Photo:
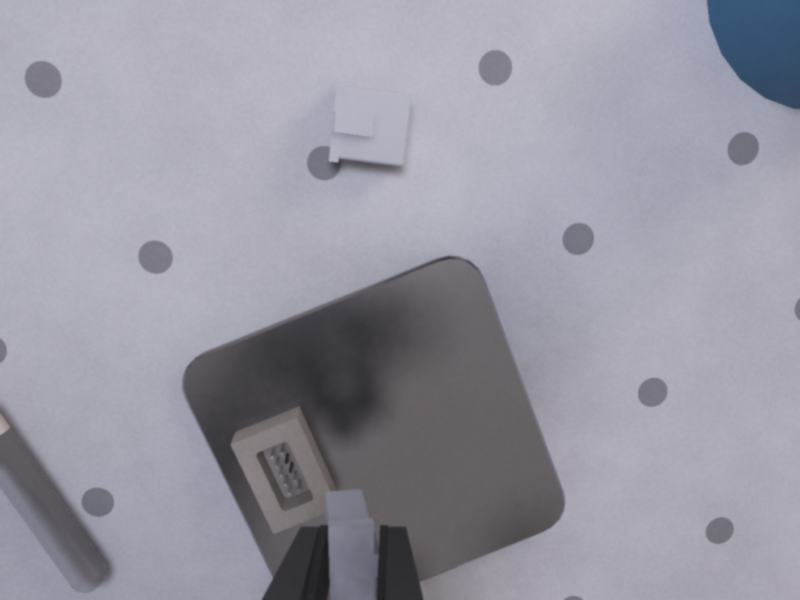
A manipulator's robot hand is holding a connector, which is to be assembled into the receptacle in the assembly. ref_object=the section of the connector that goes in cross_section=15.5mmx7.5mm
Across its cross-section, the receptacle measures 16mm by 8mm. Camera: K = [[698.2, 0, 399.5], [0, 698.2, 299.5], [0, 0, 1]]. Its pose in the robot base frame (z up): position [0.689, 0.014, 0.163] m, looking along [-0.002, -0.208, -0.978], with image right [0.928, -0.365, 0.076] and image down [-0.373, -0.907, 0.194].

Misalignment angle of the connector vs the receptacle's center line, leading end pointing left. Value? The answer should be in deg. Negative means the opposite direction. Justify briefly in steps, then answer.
Leading end at (344, 526)
10 mm back along its center line: (348, 551)
If it were straight, that would be at (344, 553)
The difference has a component of 4.4 px right
At about 5.35 px/mm, that's 4.4 / 5.35 = 0.8 mm
Its tail end leans asin(0.8 / 10) = 5° that way, so its leading end points left
=> 5
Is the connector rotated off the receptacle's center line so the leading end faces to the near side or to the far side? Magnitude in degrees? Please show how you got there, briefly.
Leading end at (344, 526)
10 mm back along its center line: (348, 551)
If it were straight, that would be at (344, 553)
The difference has a component of 2.0 px to the near side
At about 4.89 px/mm, that's 2.0 / 4.89 = 0.4 mm
Its tail end leans asin(0.4 / 10) = 2° that way, so its leading end points to the far side
=> 2 degrees to the far side
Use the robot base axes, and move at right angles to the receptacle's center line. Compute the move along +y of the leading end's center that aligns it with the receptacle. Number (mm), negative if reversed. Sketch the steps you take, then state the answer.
Move right ≈ -13.7 mm, along [0.88, -0.47, 0.00]
Move to the far side ≈ 1.5 mm, along [-0.47, -0.88, 0.00]
y: -13.7 × -0.47 + 1.5 × -0.88 = 5.1 mm
=> 5.1
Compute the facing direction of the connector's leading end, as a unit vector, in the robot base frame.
[-0.09, 0.00, -1.00]
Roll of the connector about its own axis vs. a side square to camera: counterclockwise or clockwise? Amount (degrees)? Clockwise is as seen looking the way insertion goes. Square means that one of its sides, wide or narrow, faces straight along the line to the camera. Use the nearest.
8 degrees clockwise
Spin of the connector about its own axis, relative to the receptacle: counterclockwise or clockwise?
Clockwise
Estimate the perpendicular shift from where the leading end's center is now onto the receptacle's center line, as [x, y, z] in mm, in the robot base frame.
[-12.8, 5.1, 0.0]
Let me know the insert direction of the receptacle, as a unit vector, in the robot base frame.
[0.00, 0.00, -1.00]
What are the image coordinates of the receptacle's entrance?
(285, 476)
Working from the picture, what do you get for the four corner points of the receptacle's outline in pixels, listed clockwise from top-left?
(254, 453), (287, 440), (314, 499), (282, 512)
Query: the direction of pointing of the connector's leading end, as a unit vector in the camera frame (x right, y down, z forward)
[-0.16, -0.16, 0.97]
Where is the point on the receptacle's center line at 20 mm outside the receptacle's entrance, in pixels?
(276, 520)
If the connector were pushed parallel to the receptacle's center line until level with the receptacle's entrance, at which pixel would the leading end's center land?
(344, 475)
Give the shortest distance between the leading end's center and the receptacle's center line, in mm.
13.8
